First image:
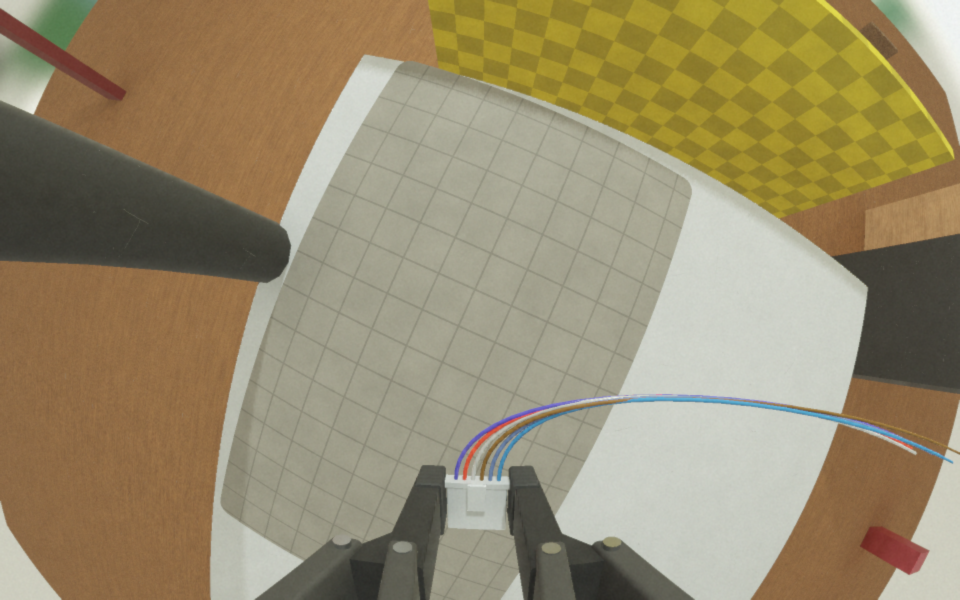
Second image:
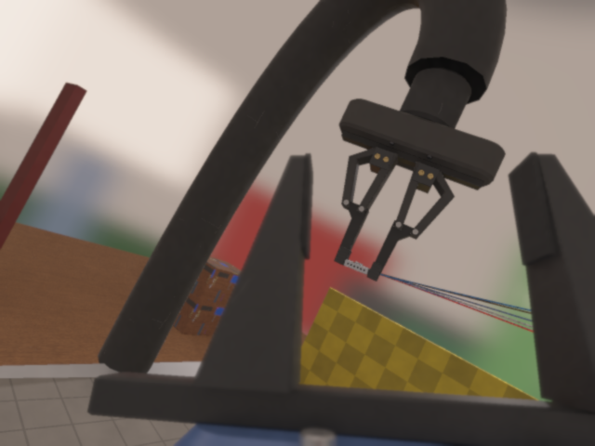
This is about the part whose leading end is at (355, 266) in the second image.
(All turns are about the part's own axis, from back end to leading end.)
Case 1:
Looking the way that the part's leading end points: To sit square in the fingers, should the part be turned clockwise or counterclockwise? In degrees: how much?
counterclockwise, 3.0°
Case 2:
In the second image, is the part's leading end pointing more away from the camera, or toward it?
toward
